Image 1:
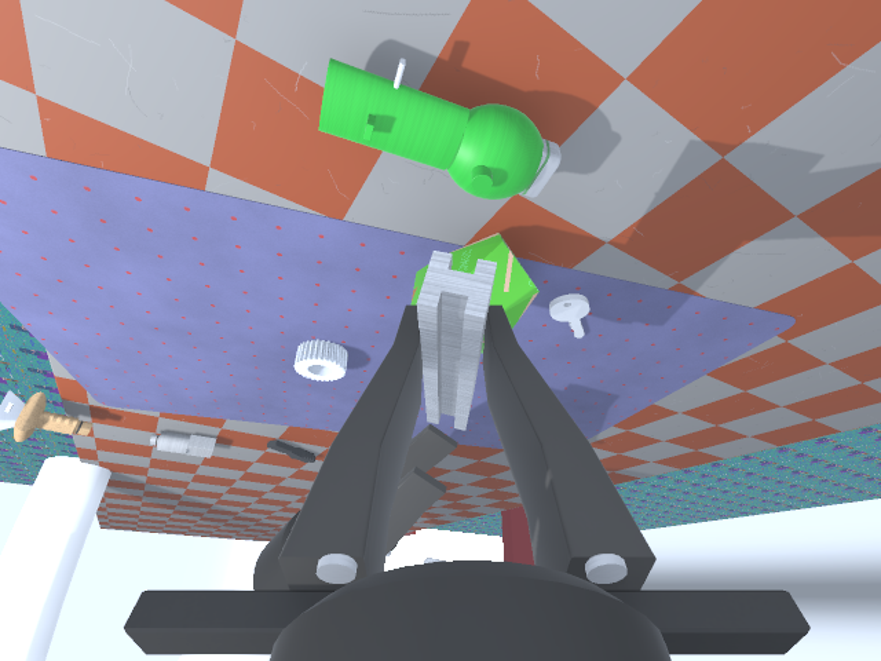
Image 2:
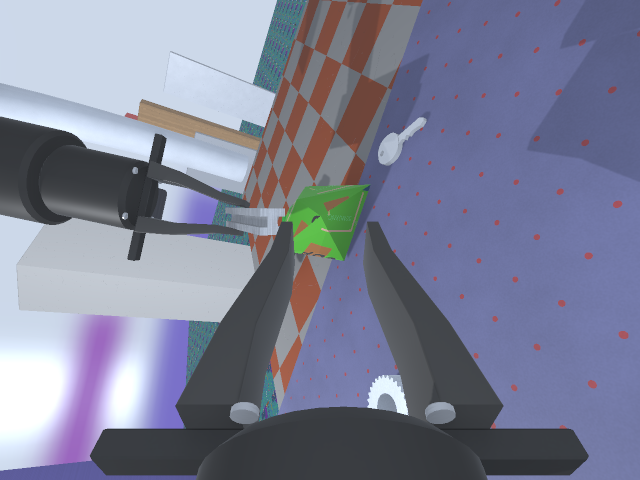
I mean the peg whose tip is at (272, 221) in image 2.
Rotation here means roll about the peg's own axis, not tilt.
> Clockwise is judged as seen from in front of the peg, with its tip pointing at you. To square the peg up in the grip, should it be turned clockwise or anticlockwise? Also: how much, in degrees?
clockwise, 14°
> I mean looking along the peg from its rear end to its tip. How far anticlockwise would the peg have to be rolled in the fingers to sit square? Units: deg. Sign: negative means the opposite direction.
14
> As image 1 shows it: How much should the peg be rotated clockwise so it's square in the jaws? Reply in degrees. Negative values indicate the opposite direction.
-14
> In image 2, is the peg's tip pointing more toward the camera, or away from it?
toward
